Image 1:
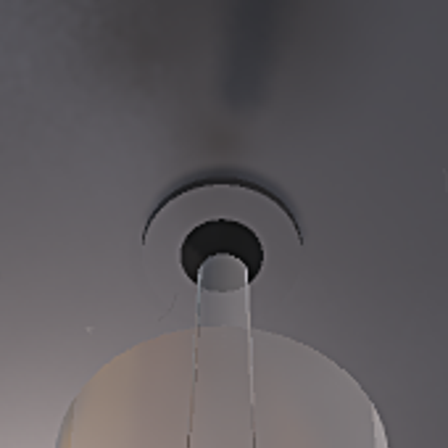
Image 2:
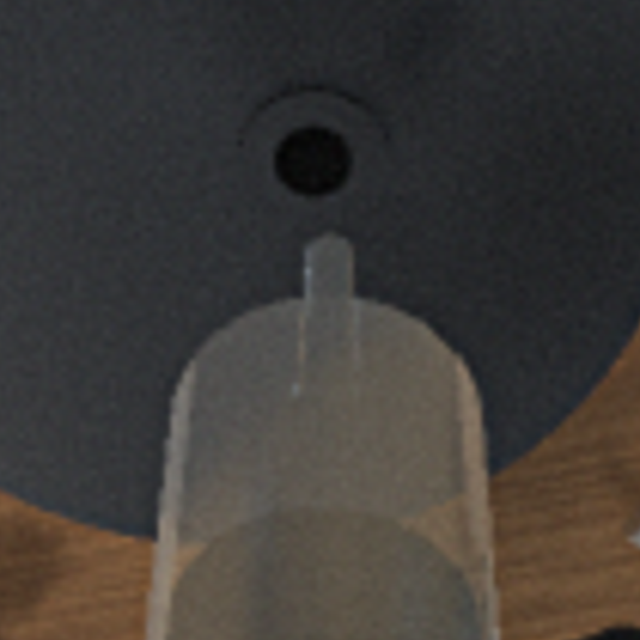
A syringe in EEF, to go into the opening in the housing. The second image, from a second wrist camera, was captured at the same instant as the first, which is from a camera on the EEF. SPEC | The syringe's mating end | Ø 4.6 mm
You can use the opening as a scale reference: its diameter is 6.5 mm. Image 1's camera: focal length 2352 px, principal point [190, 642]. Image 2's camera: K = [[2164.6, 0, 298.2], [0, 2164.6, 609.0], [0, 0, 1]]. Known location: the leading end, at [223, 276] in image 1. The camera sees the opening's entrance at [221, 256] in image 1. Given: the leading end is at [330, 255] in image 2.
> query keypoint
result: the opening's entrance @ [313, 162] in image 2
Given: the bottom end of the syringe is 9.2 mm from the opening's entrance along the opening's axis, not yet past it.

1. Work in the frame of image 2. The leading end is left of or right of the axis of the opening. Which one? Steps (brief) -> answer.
Leading end at [330, 255], opening at [313, 162]
Gap along the axis ≈ 9.2 mm
Pushed straight in, it lands at [331, 199]
Its miss has a component of 18.9 px right
Scale that way ≈ 12.18 px/mm
Offset = 18.9 / 12.18 = 1.6 mm
So: right
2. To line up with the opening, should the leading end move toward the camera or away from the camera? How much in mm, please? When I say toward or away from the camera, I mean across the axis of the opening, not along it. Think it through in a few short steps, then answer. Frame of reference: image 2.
Image 2: leading end at [330, 255], opening at [313, 162]
Image 1: leading end at [223, 276], opening at [221, 256]
Let g be the gap along the axis, d the offset away from image 2's camera, and s the offset to the right in image 2
s ≈ 1.6 mm
In image 2 it looks 7.2 mm out along the axis: 0.46 g + 0.89 d - 0.01 s = 7.2
In image 1 it looks 1.5 mm out along the axis: 0.5 g - 0.77 d - 0.39 s = 1.5
Solving: g = 9.3 mm, d = 3.3 mm
So: toward, 3.3 mm
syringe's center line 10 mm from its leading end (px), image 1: [222, 349]
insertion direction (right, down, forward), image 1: [0.02, -0.64, 0.77]
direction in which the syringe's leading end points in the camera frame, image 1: [0.01, -0.64, 0.77]
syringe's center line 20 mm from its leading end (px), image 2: [327, 394]
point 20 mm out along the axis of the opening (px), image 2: [309, 288]
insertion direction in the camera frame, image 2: [0.02, -0.63, 0.78]
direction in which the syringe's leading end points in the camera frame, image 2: [0.02, -0.63, 0.78]
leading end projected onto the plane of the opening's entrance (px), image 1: [223, 214]
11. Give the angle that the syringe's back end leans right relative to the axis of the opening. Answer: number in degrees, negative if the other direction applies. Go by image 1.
0
